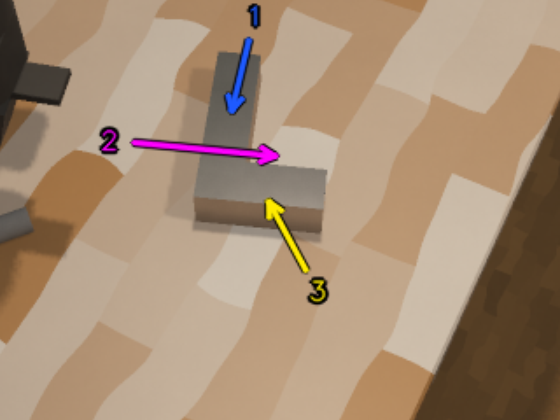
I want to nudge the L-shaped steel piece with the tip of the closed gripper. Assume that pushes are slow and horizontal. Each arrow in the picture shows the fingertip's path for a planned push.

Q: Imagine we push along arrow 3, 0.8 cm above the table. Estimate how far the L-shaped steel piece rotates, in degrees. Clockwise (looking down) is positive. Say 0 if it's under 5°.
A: 0
